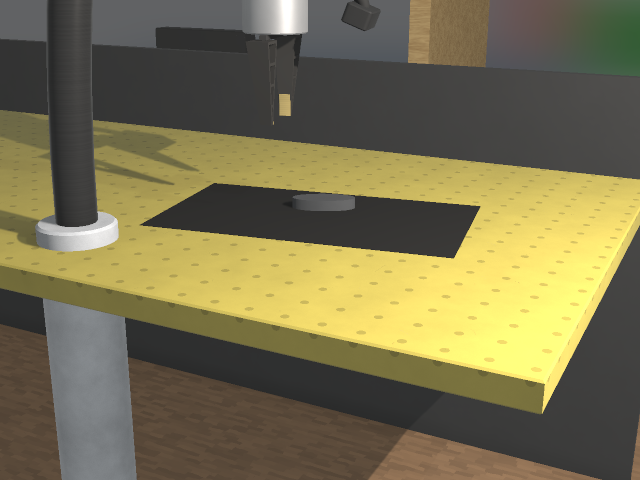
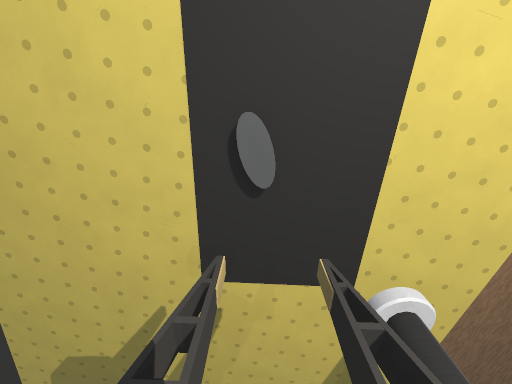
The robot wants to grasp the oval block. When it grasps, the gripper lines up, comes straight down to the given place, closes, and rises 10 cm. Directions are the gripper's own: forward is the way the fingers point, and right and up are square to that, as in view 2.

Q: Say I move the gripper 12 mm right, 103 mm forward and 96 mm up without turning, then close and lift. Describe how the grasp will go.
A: A finger hits the oval block on the way in.

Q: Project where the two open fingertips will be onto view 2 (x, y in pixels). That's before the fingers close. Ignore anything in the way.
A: (251, 112) and (316, 113)

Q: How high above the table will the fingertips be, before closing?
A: 9 mm

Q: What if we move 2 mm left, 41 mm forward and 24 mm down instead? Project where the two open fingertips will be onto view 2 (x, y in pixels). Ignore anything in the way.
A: (231, 254) and (301, 256)

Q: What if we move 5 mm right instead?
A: (233, 264) and (325, 267)
